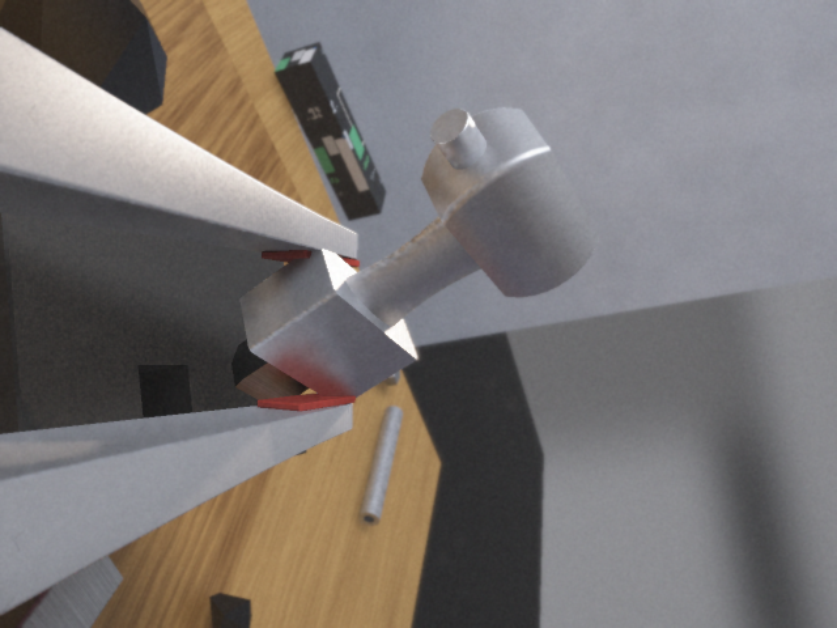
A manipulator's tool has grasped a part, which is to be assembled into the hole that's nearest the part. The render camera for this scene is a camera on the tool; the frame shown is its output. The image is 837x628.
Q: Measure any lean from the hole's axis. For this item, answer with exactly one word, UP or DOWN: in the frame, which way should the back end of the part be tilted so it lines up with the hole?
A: DOWN

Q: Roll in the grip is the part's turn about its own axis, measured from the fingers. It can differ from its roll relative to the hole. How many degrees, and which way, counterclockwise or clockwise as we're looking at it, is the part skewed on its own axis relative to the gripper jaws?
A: 31 degrees clockwise

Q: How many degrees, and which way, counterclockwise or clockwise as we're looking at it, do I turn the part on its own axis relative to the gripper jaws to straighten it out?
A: 31 degrees counterclockwise

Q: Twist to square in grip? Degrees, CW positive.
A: -31°

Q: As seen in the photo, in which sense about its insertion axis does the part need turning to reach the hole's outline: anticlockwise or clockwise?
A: anticlockwise

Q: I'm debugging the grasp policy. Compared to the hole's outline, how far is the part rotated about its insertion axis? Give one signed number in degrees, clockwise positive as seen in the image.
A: 28°

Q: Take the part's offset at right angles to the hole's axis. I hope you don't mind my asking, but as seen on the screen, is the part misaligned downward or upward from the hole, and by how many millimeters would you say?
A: Downward, 1.1 mm

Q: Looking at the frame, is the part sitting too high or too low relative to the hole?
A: Too low

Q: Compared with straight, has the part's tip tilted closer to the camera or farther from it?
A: Closer to the camera.

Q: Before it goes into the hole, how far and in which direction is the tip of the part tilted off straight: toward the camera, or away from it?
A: 2° toward the camera

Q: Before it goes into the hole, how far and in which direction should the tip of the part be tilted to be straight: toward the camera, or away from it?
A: 2° away from the camera

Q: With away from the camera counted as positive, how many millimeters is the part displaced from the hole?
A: 9.2 mm

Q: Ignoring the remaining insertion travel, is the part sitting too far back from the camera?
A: Yes.
